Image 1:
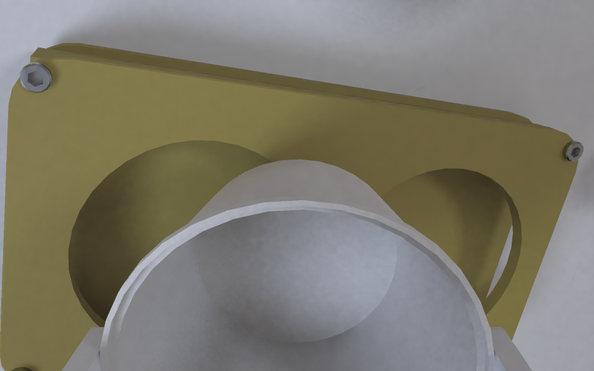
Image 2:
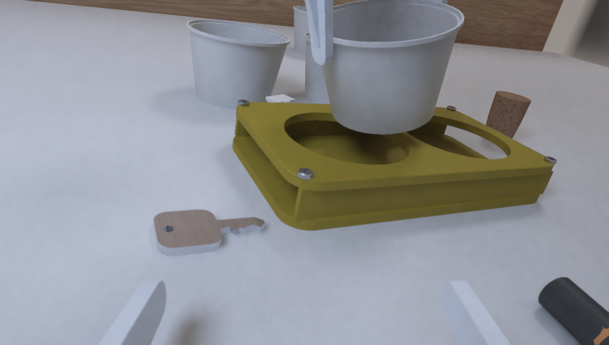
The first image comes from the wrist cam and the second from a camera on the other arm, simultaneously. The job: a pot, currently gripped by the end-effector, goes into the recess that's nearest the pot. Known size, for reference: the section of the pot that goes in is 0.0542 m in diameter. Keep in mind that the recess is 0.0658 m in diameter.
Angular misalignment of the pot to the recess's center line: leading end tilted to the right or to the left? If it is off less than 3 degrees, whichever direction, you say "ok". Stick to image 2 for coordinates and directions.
Right
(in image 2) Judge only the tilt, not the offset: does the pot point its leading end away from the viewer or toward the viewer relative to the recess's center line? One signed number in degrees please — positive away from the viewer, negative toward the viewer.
12
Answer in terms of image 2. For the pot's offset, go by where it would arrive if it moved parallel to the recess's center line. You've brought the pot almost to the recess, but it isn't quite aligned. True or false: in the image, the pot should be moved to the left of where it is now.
True
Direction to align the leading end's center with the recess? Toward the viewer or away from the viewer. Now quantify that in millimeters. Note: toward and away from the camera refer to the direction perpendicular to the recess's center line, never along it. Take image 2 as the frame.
Toward, 19.9 mm
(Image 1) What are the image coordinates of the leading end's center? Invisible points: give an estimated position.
(297, 257)
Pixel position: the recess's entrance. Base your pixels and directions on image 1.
(198, 255)
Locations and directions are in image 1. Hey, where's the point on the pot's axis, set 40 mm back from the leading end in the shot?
(297, 353)
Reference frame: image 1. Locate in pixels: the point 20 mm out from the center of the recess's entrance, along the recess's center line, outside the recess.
(208, 295)
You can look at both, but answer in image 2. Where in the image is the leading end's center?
(381, 108)
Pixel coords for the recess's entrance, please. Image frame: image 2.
(346, 135)
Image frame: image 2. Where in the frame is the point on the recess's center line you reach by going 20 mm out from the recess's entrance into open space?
(355, 98)
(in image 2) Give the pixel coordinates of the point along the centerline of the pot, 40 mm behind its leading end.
(384, 35)
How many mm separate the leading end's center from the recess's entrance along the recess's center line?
12.3 mm
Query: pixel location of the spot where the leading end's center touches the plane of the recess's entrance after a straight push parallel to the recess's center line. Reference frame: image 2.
(376, 129)
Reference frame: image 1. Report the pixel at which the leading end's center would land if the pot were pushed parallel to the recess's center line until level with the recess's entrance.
(284, 236)
